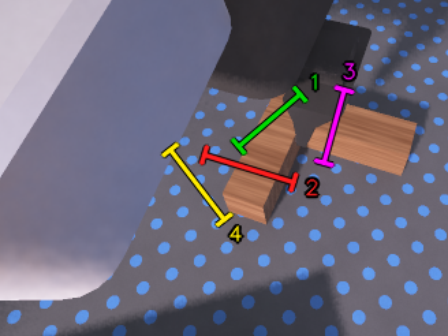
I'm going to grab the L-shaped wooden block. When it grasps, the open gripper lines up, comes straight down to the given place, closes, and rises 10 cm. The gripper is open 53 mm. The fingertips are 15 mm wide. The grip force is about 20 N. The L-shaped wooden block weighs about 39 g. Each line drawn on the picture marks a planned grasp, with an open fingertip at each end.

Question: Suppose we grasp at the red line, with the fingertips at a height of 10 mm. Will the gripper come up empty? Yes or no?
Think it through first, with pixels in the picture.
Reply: Open fingertips: (204, 154) and (293, 182)
Way in: clear.
The fingers overlap it by 12 mm from their tips.
Width at the pads: 23 mm
Once gripped, the pads press on it head-on.
Weight: about 39 g
Center of mass: (310, 143), 31 mm horizontally from the middle of where it's gripped
The pads can hold that.
Answer: No
